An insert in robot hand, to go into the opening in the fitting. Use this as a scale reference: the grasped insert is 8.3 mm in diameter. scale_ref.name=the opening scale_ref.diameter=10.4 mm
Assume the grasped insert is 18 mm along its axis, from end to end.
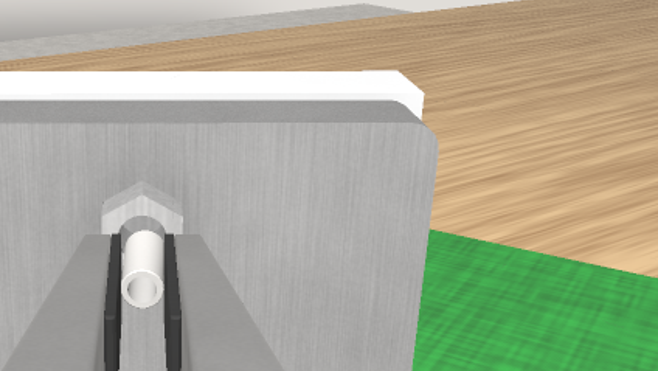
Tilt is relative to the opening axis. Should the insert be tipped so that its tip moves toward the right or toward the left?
Its tip should move toward the left.
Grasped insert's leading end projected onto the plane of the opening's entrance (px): [145, 242]
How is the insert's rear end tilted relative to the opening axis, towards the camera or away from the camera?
Away
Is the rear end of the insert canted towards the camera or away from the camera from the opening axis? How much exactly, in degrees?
2° away
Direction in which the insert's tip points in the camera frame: [0.03, -0.41, 0.91]
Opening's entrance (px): [142, 238]
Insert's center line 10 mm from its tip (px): [143, 270]
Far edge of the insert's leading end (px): [145, 266]
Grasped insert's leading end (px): [145, 248]
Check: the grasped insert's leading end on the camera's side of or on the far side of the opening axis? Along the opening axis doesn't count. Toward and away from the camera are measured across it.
Far side
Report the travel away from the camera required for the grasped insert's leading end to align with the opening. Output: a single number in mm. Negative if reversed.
-1
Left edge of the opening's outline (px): [117, 238]
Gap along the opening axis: 3 mm
